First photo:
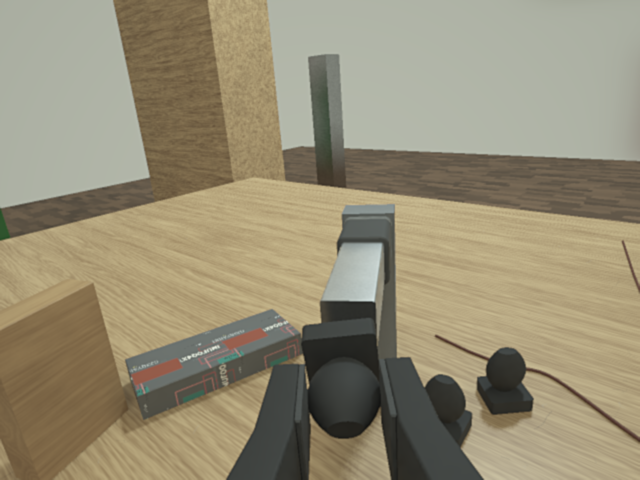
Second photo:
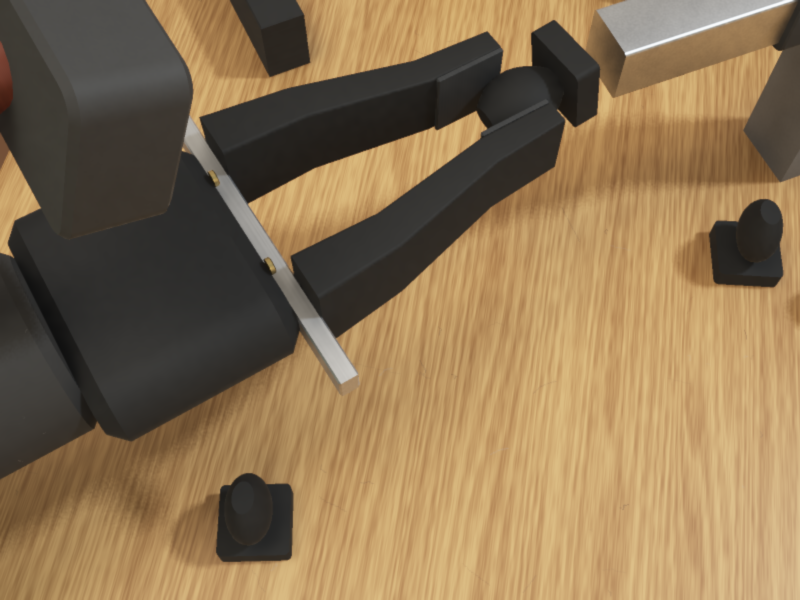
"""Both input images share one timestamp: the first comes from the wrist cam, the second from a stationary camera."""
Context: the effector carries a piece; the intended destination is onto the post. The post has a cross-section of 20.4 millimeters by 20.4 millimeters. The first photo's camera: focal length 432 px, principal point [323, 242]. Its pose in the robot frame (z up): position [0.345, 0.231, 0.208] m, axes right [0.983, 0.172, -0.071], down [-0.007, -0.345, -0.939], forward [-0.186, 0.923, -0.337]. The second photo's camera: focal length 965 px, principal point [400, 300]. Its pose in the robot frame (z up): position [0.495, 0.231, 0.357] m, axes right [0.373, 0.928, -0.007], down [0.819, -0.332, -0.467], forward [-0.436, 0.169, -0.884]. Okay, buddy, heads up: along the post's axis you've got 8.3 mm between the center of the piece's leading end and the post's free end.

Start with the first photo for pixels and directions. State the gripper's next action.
Swing the piece's back end 11° left and 4° toward the camera, pivoting on its leading end. Roll it 3° clockwise, as seen from its back end. Shift the piece 0.7 mm right and 4.7 mm toward the camera. Then guide it straight on.
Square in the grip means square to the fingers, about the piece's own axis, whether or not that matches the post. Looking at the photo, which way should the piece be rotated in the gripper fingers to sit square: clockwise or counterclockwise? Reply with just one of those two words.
clockwise
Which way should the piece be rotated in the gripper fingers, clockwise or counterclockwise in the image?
Clockwise
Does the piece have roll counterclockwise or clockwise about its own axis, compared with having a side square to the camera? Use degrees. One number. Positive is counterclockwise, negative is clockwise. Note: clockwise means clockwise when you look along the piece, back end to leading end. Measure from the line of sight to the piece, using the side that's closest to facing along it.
+4
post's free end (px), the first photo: [348, 325]
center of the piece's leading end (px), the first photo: [341, 348]
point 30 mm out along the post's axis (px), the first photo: [336, 377]
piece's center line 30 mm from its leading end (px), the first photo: [345, 418]
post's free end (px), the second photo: [604, 54]
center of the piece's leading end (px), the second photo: [575, 67]
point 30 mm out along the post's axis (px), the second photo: [517, 83]
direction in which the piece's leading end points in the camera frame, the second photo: [0.85, -0.51, 0.13]
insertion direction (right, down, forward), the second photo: [0.93, -0.33, 0.17]
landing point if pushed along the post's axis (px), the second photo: [599, 60]
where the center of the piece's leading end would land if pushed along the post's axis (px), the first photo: [344, 336]
